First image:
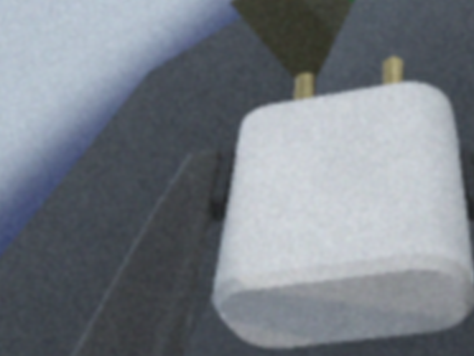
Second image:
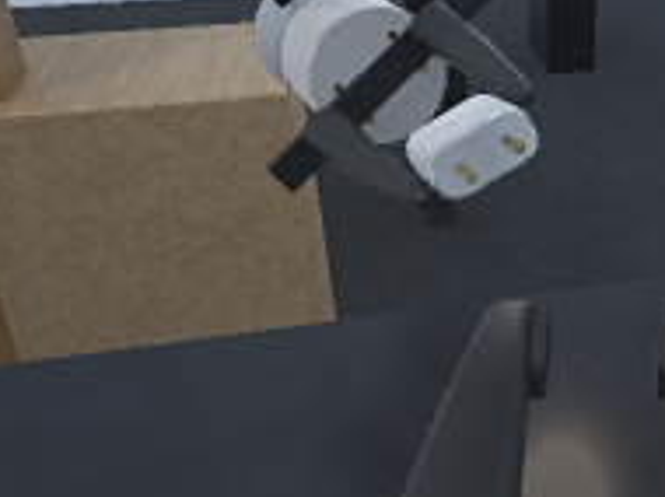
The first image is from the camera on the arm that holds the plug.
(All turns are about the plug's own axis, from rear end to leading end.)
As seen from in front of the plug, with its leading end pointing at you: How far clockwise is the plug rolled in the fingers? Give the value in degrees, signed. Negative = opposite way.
14
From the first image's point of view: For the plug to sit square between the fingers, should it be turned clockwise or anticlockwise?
Clockwise
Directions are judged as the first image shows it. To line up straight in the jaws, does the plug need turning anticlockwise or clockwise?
Clockwise
